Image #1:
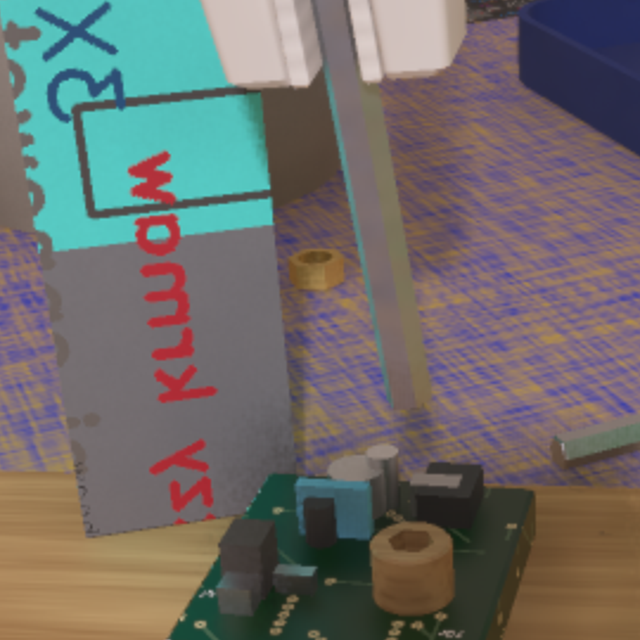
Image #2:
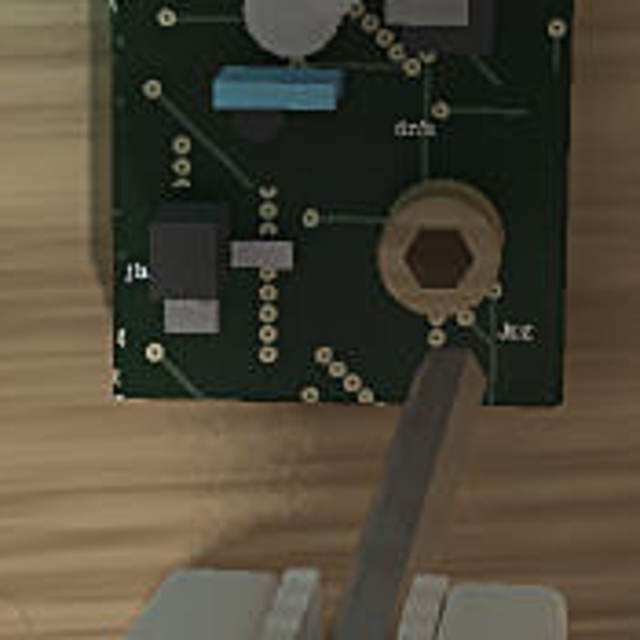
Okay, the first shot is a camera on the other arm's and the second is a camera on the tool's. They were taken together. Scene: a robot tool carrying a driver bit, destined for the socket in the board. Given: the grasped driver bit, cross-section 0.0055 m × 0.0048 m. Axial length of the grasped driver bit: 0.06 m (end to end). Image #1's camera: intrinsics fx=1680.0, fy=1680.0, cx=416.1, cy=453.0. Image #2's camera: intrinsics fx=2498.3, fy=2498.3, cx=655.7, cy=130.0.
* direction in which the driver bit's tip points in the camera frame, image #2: [0.04, -0.30, 0.95]
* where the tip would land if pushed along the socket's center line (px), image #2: [461, 303]
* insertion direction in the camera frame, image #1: [0.05, 0.89, 0.46]
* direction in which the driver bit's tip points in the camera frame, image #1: [0.15, 0.83, 0.54]
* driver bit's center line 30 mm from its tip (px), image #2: [393, 565]
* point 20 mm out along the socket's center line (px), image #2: [426, 322]
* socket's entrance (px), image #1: [410, 541]
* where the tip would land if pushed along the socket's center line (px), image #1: [419, 557]

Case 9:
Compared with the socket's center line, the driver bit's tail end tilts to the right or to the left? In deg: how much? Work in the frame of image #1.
left, 6°

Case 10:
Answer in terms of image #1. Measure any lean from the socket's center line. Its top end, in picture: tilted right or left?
left

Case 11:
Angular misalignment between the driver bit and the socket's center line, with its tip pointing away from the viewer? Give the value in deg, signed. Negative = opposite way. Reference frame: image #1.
6

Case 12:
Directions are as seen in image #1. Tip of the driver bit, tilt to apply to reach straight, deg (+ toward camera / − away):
6°

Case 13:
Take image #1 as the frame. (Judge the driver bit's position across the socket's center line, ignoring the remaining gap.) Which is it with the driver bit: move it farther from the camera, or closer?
Move it farther from the camera, 4 mm.
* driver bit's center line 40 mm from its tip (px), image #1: [350, 71]
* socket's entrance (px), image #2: [439, 258]
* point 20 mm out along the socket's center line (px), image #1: [401, 394]
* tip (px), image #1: [410, 400]
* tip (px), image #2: [451, 376]
